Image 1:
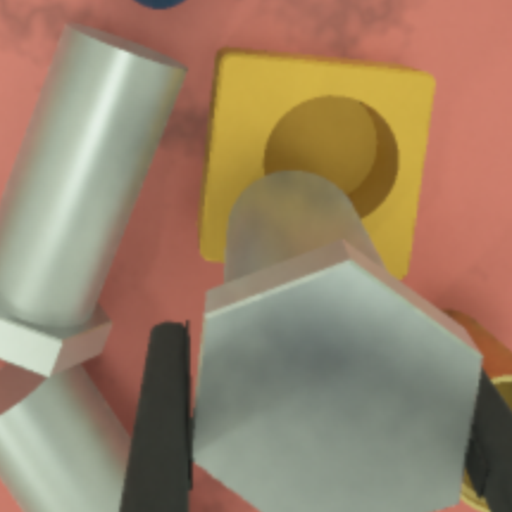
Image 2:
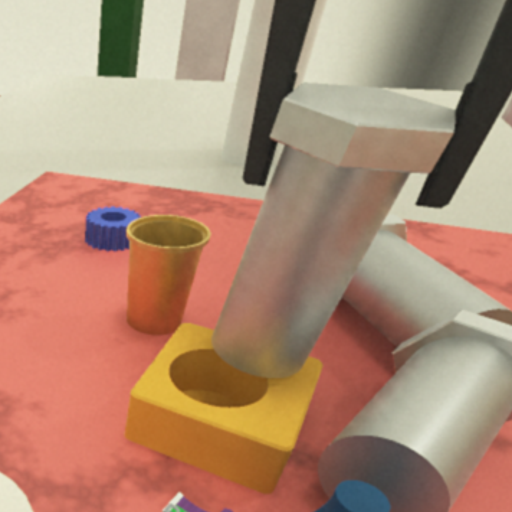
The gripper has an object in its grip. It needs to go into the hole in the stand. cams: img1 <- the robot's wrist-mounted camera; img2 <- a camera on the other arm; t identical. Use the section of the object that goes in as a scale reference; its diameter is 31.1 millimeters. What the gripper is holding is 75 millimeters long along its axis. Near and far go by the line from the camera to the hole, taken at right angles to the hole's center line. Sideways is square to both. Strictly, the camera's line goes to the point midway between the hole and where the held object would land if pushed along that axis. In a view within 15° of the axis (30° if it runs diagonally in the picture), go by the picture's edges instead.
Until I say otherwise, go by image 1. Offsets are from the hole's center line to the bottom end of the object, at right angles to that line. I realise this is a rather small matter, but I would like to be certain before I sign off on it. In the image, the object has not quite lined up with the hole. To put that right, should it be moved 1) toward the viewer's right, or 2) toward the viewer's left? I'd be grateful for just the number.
1

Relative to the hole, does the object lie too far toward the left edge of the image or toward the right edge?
It lies too far toward the left edge.

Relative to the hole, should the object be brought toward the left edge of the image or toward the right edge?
It should be brought toward the right edge.

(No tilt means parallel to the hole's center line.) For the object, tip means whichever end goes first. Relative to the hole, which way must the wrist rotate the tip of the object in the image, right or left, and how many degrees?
Left, 5 degrees

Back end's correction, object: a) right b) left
a

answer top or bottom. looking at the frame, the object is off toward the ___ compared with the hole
bottom

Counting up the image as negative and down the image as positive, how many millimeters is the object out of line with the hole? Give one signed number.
+17 mm

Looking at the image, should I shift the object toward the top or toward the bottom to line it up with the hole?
Shift it toward the top of the image.
